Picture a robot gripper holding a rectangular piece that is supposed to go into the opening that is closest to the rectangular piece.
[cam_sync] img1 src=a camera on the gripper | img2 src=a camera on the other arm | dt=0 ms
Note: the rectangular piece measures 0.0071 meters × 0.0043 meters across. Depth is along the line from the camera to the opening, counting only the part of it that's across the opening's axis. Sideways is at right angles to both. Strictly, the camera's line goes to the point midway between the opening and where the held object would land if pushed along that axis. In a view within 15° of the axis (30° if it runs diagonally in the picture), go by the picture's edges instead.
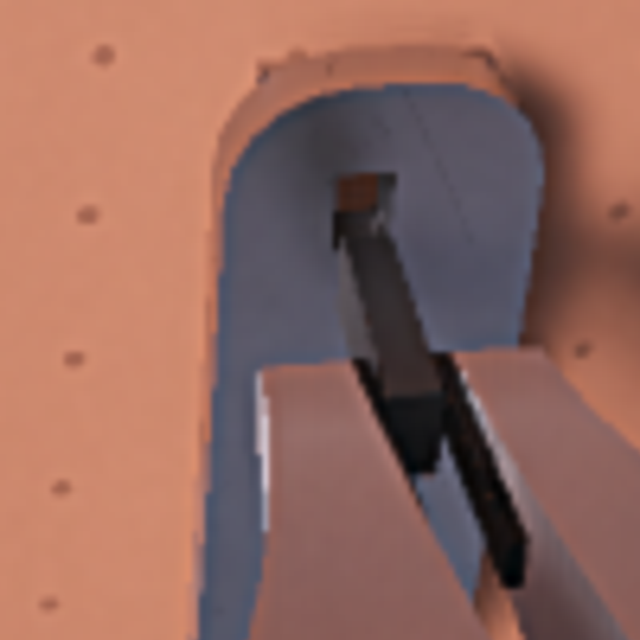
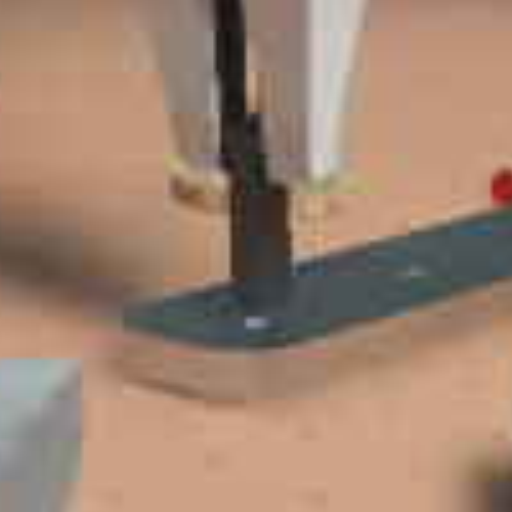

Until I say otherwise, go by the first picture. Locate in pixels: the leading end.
[364, 273]

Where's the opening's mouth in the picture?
[363, 212]

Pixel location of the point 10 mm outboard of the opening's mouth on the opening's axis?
[389, 289]

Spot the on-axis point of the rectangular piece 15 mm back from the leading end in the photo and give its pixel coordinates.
[393, 368]

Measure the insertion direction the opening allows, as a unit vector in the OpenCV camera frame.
[-0.03, -0.50, 0.87]

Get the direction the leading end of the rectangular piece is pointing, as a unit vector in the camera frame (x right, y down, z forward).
[0.04, -0.35, 0.94]

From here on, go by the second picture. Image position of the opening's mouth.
[238, 323]

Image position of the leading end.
[262, 302]

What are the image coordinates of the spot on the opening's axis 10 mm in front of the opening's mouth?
[240, 245]

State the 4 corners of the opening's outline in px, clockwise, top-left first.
[203, 325], [242, 314], [272, 321], [233, 333]

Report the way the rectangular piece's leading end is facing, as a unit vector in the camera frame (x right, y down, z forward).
[0.00, 0.92, 0.40]

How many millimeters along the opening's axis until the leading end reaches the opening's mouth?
2 mm

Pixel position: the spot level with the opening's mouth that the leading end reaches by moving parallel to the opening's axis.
[261, 316]

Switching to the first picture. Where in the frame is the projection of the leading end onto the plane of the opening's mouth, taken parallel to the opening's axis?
[360, 259]

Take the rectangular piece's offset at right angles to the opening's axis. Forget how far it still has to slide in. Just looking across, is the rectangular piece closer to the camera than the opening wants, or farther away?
farther away

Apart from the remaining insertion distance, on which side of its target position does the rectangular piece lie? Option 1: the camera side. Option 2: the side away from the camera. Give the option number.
2

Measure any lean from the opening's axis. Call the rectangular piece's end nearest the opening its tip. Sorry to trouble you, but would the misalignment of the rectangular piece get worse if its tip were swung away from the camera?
Yes

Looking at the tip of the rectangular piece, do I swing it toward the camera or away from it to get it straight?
Toward

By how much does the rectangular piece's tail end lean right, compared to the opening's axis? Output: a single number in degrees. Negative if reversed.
-1

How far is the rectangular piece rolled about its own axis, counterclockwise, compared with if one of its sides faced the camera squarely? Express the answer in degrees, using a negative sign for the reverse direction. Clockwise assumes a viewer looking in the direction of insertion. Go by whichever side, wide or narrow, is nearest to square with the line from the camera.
-18
